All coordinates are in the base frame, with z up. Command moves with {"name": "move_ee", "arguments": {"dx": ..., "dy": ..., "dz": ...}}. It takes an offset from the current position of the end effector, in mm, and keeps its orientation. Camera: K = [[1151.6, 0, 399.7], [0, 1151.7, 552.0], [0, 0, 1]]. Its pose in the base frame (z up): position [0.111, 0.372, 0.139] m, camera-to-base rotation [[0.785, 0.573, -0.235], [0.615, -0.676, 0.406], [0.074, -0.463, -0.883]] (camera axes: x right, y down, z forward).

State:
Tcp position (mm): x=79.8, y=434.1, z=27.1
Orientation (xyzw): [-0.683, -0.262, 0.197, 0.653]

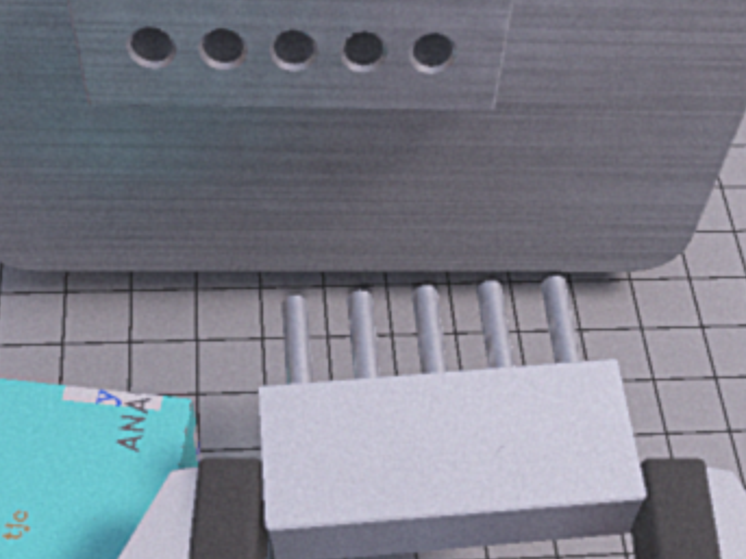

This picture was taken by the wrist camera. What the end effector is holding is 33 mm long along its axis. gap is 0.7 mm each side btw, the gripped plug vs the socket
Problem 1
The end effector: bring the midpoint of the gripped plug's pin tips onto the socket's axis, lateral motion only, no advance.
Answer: {"name": "move_ee", "arguments": {"dx": -11.6, "dy": -10.3, "dz": 19.6}}
